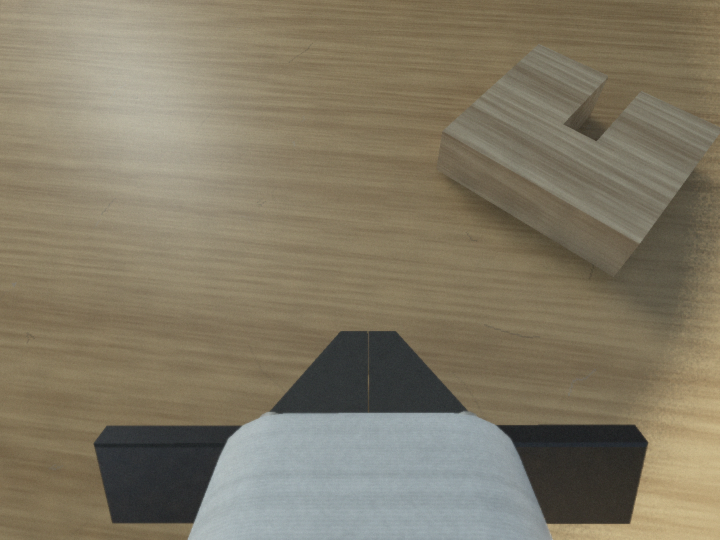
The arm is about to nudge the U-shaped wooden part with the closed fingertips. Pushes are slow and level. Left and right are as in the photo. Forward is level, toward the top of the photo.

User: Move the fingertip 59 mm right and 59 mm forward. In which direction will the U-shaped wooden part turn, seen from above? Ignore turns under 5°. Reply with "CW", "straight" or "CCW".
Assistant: straight

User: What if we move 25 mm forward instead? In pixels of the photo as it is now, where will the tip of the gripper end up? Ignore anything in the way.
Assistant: (367, 265)

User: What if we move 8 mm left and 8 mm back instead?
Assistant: (337, 367)
